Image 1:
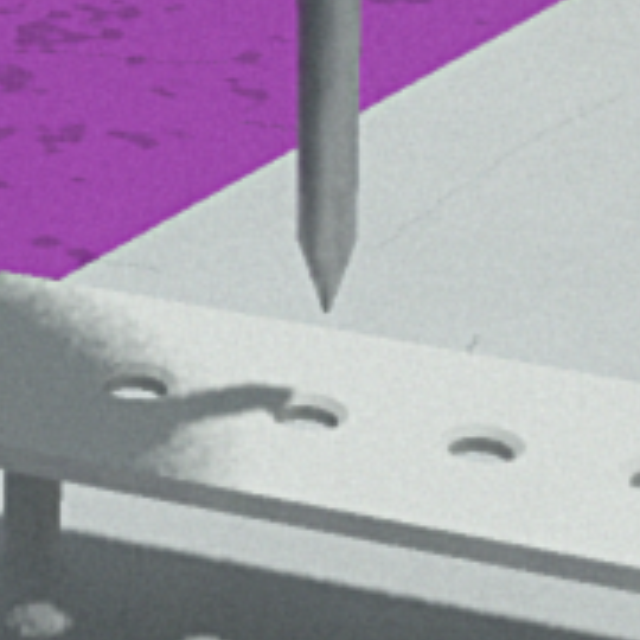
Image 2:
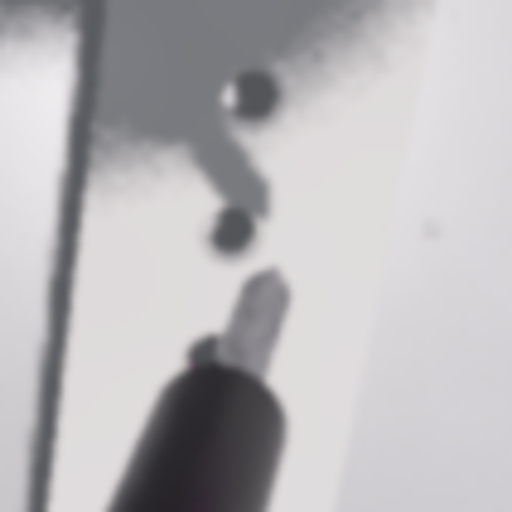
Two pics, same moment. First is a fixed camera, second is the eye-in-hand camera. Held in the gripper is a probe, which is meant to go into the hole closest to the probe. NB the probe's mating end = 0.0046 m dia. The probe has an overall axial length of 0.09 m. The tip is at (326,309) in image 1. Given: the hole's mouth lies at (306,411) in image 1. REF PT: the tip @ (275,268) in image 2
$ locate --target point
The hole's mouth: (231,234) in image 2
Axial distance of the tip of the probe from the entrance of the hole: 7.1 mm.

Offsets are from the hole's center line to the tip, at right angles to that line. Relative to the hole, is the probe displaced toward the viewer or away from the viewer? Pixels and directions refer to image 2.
Away from the viewer

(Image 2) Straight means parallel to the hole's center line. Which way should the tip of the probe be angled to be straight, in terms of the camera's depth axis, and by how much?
Toward the camera, 6°

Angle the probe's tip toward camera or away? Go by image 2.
toward
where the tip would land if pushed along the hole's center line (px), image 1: (318,391)
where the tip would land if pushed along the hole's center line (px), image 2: (268,238)

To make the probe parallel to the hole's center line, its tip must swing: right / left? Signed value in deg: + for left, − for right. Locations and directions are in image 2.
11

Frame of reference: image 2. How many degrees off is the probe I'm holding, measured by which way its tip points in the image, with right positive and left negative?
11°
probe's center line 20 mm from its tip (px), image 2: (245,352)
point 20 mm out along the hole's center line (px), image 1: (329,172)

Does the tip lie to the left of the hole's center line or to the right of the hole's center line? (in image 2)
right

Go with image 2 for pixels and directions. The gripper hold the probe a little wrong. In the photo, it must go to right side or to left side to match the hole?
Left side
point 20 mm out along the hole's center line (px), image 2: (246,324)

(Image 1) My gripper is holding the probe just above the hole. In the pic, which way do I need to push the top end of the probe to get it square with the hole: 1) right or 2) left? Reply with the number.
1
